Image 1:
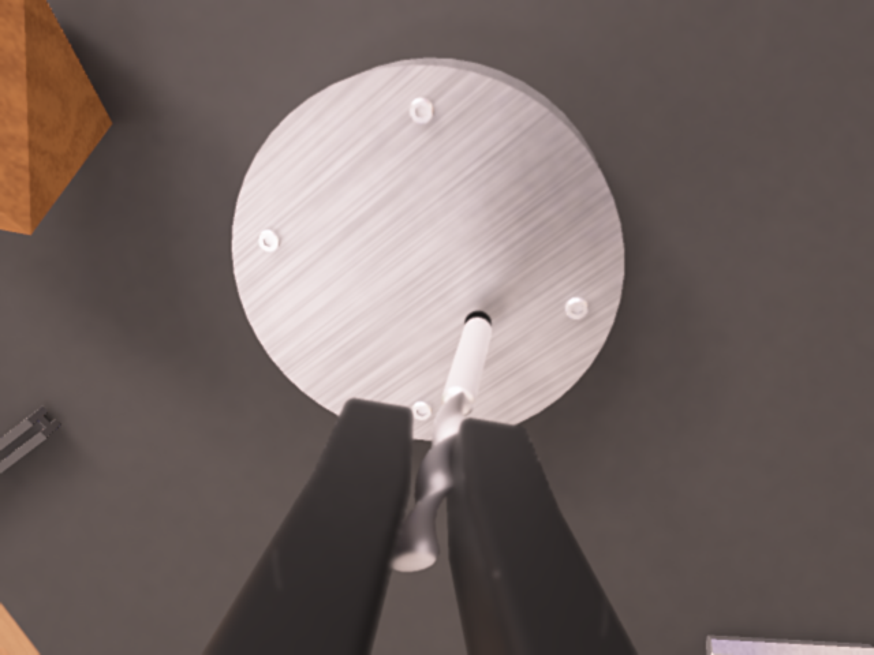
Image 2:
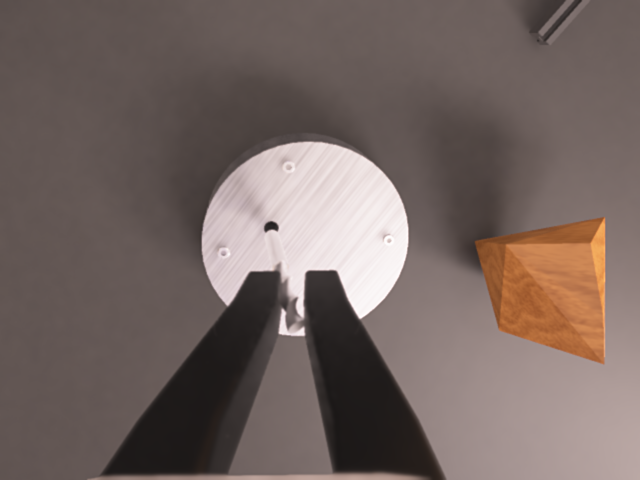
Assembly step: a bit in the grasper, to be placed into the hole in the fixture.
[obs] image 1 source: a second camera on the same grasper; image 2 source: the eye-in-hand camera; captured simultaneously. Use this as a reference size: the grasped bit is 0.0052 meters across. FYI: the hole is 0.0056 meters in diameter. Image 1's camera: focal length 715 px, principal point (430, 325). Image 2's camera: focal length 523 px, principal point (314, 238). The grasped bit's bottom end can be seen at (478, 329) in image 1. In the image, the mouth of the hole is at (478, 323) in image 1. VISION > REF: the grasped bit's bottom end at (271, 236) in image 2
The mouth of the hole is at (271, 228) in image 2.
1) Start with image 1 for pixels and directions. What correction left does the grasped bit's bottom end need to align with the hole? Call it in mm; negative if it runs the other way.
0
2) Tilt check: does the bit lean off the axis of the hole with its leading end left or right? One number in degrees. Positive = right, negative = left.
+2.9
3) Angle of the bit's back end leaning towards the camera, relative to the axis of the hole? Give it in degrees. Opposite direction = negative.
-0.1
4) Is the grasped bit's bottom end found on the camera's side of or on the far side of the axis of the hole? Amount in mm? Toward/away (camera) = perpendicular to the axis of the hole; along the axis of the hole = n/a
Camera's side, 1 mm
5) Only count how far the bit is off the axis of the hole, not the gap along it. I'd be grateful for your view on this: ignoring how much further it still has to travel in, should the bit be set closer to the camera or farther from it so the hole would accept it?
farther
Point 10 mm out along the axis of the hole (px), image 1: (474, 344)
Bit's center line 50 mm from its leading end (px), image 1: (435, 483)
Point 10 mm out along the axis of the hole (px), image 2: (272, 237)
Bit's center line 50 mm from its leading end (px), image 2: (289, 299)
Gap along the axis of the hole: 6 mm
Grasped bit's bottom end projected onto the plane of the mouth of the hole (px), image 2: (271, 231)
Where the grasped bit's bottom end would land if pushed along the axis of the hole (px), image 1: (480, 318)
